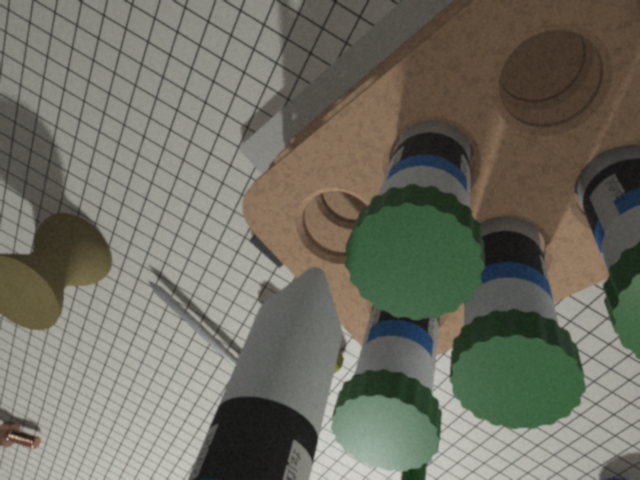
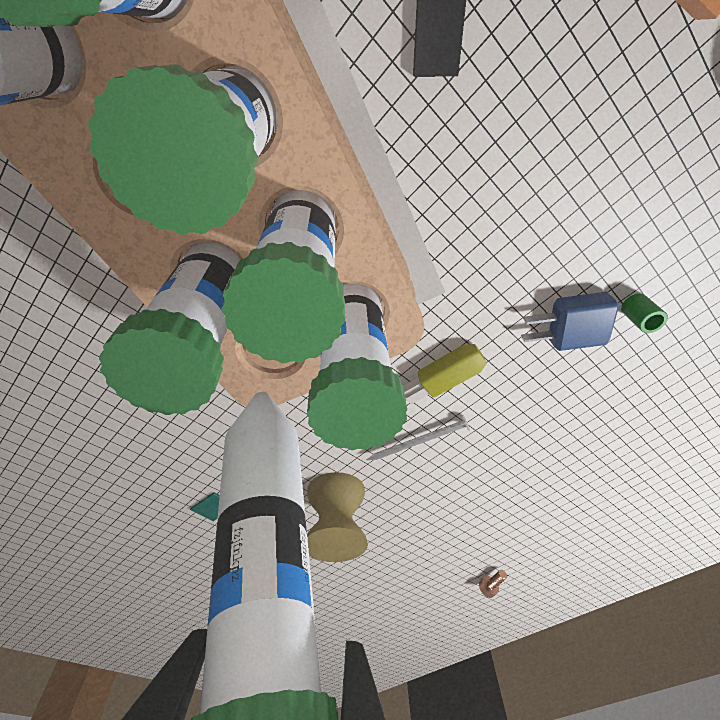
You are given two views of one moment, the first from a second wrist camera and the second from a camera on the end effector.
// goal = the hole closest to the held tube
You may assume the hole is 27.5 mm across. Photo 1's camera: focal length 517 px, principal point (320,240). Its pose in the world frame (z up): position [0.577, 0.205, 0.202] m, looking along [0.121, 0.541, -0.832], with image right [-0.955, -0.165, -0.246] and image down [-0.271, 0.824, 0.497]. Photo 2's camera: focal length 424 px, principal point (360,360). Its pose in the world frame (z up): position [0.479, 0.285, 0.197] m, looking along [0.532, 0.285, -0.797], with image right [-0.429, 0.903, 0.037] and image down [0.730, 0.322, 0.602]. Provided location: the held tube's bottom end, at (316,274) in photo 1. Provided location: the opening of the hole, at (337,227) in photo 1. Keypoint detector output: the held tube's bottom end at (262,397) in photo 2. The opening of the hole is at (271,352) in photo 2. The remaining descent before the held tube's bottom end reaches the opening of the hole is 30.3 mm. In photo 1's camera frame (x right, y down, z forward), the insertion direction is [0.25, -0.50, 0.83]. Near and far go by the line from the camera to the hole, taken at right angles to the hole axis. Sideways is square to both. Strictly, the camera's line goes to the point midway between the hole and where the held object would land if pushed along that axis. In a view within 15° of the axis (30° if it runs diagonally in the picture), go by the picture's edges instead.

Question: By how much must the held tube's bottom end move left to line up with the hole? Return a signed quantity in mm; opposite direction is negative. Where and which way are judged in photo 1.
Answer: 0
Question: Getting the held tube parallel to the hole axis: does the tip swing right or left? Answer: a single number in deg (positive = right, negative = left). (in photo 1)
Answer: 5
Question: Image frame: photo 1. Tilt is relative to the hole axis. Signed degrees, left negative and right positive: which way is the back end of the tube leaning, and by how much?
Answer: +5°
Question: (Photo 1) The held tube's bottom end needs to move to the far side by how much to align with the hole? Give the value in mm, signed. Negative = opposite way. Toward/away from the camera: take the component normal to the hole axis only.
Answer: 0
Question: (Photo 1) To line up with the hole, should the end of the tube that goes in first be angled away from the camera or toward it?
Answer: away
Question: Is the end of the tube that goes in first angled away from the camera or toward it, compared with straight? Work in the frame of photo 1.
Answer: toward
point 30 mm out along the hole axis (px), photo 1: (316,272)
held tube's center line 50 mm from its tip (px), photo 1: (271,411)
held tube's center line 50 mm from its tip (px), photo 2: (262,508)
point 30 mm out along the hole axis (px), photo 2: (261,397)
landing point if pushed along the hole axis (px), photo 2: (271,352)
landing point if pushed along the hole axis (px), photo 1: (337,228)
